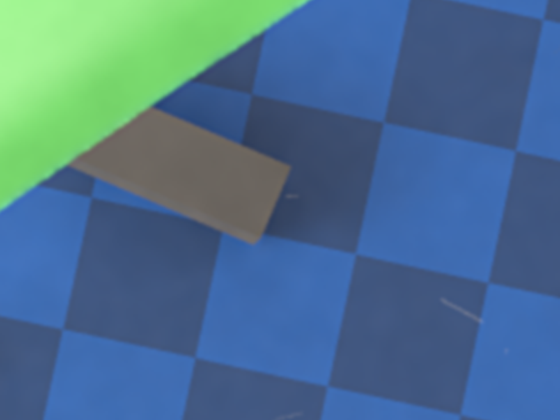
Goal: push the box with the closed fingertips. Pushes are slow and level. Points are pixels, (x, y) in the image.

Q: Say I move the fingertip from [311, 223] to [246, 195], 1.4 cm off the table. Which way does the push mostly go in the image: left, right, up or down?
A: left

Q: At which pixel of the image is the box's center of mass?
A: [173, 164]

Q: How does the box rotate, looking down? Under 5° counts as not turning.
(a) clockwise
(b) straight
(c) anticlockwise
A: b
